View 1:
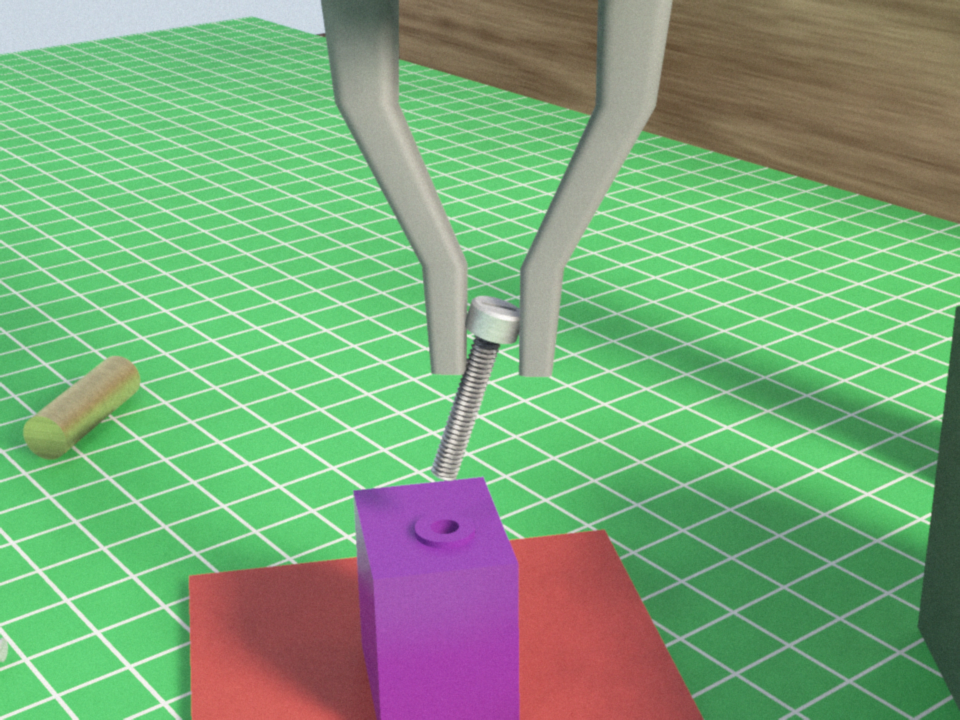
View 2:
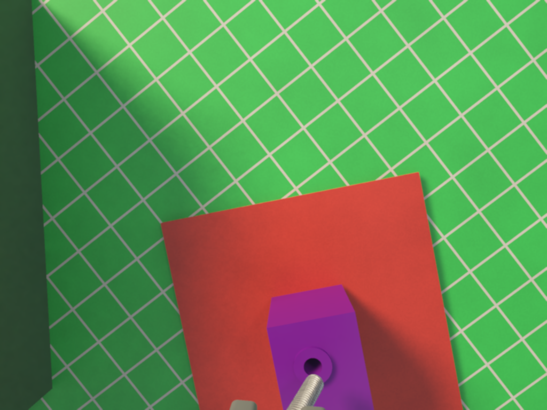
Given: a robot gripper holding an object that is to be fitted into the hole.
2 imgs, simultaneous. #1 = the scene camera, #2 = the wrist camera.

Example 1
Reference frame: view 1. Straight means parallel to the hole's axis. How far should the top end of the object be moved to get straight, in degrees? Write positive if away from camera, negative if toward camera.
-2.5°
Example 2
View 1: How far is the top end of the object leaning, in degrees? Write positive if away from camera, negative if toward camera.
+2.5°
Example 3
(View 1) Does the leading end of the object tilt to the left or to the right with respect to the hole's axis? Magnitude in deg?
left, 18.3°
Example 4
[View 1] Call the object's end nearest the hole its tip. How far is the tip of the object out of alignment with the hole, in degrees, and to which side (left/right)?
18.3 degrees, left
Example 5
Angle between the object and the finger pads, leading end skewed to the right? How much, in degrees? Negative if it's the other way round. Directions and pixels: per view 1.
-17.4
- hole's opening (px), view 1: [444, 526]
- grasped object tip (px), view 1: [443, 474]
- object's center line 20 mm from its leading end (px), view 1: [470, 391]
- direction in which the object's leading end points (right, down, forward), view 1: [-0.30, 0.89, 0.34]
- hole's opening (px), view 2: [312, 366]
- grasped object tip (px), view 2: [314, 383]
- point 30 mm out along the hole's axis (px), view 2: [317, 409]
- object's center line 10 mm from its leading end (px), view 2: [305, 398]
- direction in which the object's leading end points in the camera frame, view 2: [0.35, -0.10, 0.93]
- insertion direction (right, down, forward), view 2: [0.04, -0.05, 1.00]
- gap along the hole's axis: 12.8 mm
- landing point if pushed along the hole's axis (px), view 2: [312, 366]
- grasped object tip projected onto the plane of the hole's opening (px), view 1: [444, 526]
